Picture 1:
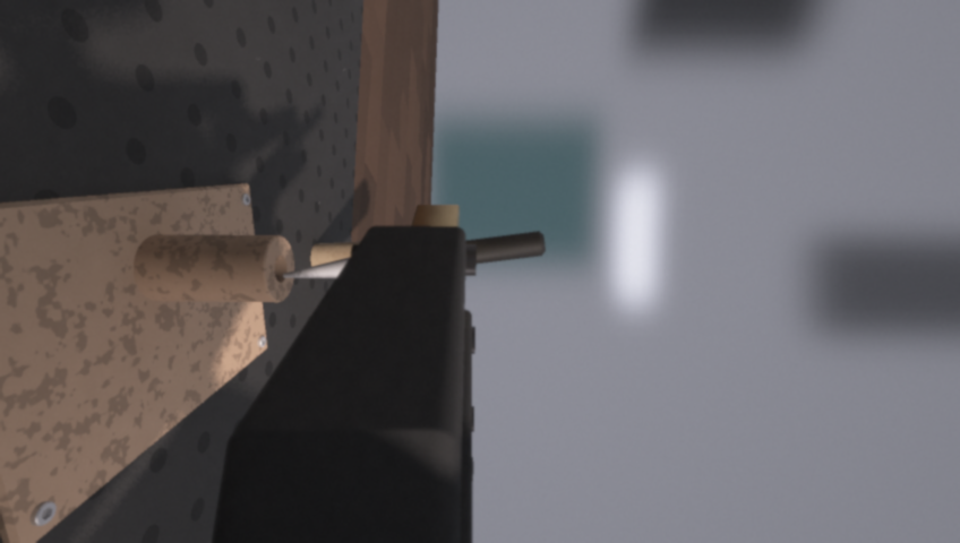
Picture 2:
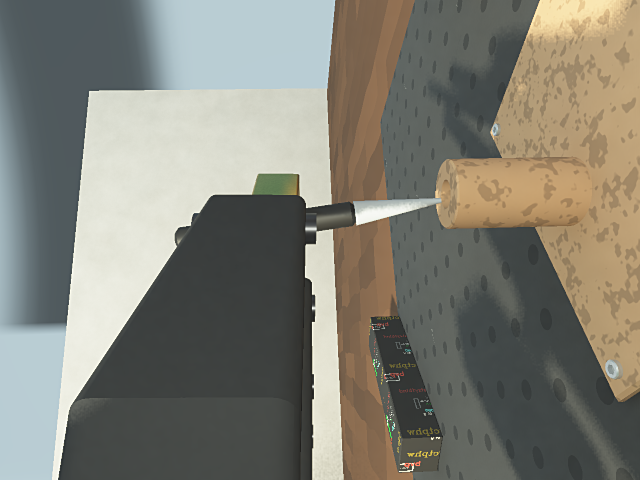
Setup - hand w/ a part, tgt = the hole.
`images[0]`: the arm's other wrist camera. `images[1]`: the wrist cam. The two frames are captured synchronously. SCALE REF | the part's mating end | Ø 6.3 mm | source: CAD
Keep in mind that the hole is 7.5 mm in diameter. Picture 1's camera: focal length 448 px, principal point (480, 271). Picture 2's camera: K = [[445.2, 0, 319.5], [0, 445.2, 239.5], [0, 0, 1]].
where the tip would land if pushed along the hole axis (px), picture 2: (449, 200)
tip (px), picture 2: (440, 200)
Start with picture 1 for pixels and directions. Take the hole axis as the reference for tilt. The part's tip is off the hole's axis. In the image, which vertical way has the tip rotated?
Down
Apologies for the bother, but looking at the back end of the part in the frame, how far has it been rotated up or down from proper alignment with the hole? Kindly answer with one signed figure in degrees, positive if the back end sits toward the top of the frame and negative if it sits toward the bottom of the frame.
+7°
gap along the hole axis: 2.3 mm
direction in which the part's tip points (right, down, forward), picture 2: [0.99, -0.15, -0.04]
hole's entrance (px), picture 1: (281, 268)
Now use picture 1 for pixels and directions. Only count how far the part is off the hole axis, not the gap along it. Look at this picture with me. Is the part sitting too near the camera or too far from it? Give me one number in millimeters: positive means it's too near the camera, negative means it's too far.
+2.9 mm
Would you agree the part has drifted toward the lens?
Yes
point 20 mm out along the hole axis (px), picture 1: (354, 269)
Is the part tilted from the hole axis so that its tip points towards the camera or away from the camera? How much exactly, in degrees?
away, 4°
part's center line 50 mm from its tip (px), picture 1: (471, 252)
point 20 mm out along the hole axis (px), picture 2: (369, 195)
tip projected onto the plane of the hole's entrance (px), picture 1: (275, 275)
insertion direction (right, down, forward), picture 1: [-1.00, -0.01, 0.01]
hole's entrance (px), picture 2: (445, 194)
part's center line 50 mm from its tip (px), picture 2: (247, 229)
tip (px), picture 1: (284, 275)
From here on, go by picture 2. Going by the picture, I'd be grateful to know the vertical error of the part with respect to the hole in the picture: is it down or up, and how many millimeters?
Down, 1.5 mm
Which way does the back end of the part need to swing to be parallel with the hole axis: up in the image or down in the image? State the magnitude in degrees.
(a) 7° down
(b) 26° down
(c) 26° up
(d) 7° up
d
